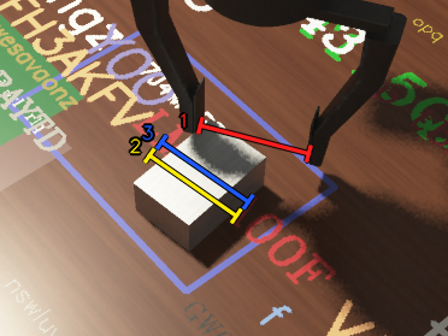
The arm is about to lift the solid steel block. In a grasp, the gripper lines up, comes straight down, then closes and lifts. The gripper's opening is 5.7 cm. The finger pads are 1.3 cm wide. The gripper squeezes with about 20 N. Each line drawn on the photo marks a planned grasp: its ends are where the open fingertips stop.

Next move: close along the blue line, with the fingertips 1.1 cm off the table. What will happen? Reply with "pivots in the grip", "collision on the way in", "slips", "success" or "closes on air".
success
